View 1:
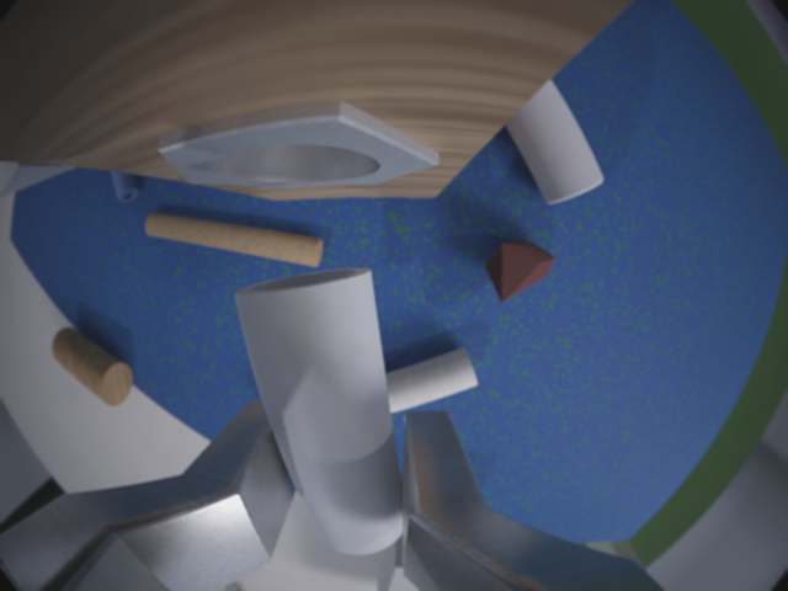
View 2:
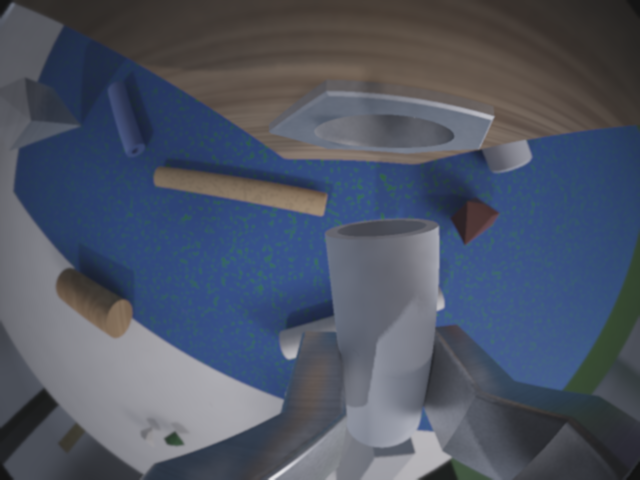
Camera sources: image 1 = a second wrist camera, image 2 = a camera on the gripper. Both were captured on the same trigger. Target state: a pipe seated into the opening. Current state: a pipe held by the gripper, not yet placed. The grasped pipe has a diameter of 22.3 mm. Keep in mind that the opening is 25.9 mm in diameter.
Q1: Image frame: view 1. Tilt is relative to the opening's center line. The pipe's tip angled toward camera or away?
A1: away
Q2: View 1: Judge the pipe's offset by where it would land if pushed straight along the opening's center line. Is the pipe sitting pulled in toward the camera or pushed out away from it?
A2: Pushed out away from the camera, 1.7 mm.
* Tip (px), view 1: (302, 279)
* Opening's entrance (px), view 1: (295, 168)
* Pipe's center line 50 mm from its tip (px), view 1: (355, 500)
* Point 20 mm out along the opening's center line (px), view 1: (296, 297)
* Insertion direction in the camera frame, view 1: [0.02, -0.98, -0.21]
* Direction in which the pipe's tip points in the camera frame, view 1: [-0.12, -0.97, -0.19]
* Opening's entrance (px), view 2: (384, 135)
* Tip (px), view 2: (381, 227)
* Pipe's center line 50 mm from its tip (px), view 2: (383, 403)
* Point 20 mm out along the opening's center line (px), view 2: (381, 241)
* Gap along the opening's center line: 17.5 mm
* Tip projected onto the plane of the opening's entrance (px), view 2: (384, 137)
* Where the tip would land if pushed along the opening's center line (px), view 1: (302, 170)
